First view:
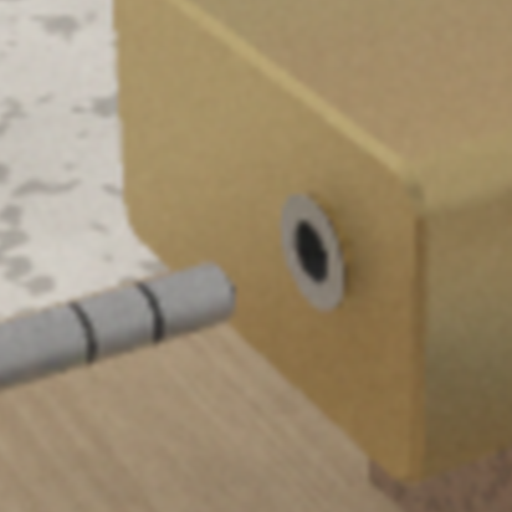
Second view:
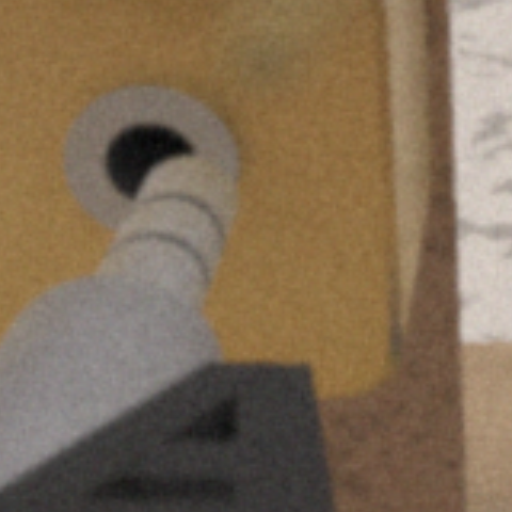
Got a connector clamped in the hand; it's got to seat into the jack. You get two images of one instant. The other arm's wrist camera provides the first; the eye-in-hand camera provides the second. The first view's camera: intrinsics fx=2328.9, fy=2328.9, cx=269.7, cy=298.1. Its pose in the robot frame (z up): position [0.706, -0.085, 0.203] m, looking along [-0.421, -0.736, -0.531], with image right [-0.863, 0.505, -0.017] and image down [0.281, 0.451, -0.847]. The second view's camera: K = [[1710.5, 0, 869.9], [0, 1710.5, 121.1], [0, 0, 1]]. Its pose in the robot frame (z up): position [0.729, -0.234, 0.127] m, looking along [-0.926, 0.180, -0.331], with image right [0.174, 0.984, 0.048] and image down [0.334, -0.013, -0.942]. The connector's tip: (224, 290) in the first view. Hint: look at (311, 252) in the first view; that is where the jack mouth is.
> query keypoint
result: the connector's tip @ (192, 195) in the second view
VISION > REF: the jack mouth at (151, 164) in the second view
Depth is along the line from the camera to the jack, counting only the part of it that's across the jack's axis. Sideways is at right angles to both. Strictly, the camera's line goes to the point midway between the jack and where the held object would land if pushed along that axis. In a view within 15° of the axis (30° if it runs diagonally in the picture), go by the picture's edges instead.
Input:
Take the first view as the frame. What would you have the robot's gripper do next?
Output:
Swing the connector's tail end 4° away from the viewer, pivoting on its tip. Shift the connector 1.0 mm toward the top of the picture and 6.3 mm away from the viewer. Then push it straight in.

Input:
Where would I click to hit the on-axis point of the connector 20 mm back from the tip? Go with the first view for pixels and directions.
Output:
(48, 343)

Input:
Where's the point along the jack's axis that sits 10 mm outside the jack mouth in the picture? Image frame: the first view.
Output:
(228, 278)

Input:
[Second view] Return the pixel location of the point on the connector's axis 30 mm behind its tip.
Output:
(113, 372)

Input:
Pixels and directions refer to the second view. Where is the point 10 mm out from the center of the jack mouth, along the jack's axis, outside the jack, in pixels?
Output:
(122, 213)

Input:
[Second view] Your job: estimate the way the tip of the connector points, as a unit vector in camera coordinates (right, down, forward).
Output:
[-0.23, -0.28, 0.93]

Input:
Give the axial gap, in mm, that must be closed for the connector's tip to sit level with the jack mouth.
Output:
13.7 mm

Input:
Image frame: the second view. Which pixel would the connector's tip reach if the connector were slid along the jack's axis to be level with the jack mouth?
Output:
(226, 129)

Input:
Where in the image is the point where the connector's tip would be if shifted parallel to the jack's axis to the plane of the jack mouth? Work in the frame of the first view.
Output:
(340, 253)
